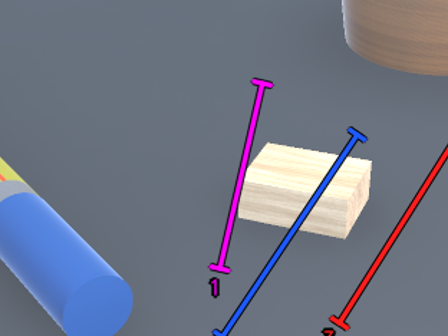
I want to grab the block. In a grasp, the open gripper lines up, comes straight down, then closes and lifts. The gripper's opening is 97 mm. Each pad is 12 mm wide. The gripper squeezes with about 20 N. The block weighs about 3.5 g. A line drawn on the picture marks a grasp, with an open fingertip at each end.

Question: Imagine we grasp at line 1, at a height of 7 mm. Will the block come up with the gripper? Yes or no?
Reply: No
